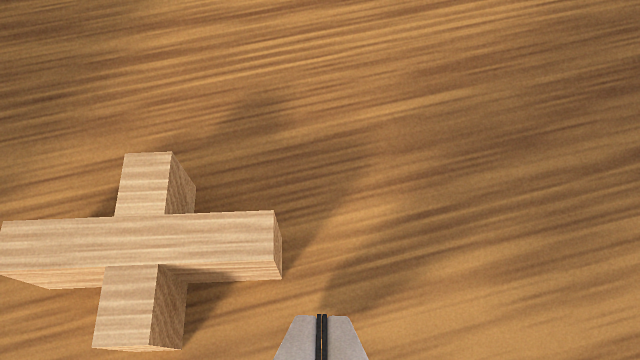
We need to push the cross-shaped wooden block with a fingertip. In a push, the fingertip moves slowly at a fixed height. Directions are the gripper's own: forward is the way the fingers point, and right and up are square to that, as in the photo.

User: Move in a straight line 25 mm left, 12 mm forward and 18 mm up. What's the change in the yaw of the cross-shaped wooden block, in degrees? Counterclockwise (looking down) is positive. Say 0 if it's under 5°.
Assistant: 13
